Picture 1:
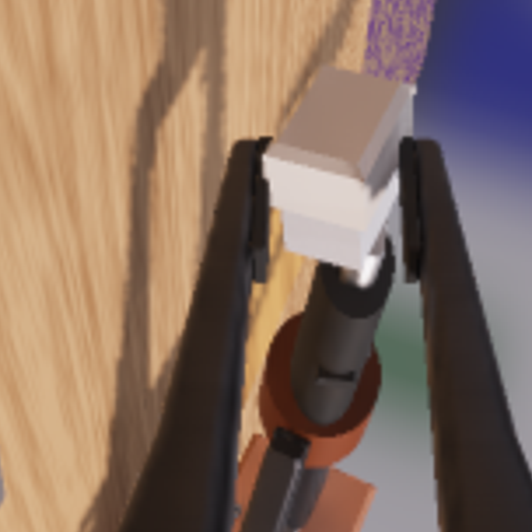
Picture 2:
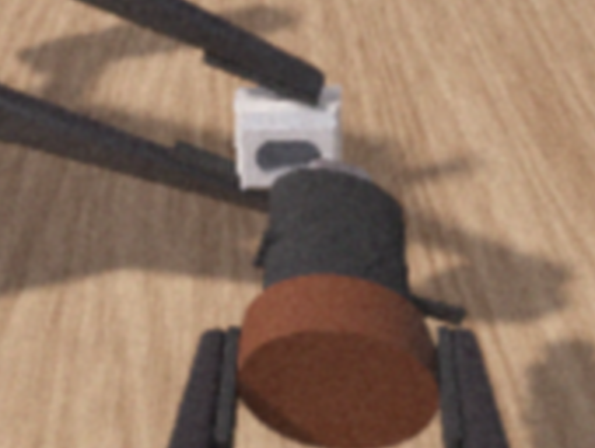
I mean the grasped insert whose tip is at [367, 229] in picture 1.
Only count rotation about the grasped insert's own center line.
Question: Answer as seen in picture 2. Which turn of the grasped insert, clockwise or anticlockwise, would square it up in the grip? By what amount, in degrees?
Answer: 19° anticlockwise
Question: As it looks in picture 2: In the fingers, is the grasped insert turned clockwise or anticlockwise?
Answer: Clockwise
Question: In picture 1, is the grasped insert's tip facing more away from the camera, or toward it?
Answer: Toward
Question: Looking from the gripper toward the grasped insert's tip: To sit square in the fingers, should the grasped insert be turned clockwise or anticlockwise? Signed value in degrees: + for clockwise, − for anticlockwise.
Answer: -19
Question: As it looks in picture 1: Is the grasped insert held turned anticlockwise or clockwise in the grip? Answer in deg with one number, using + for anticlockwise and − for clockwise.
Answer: 19
